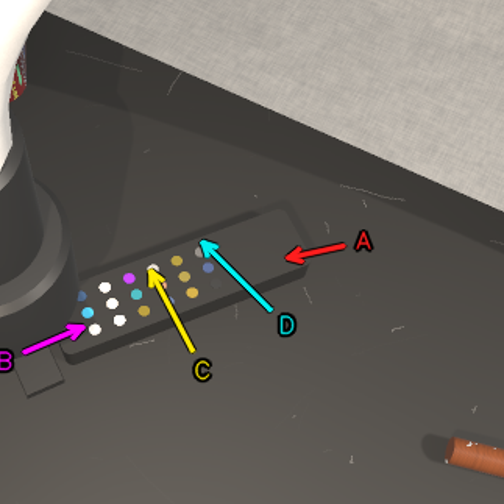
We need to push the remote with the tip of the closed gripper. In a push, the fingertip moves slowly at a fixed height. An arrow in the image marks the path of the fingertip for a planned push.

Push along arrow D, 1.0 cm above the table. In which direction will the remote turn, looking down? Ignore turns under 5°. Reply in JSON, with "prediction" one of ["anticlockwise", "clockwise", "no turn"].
{"prediction": "anticlockwise"}
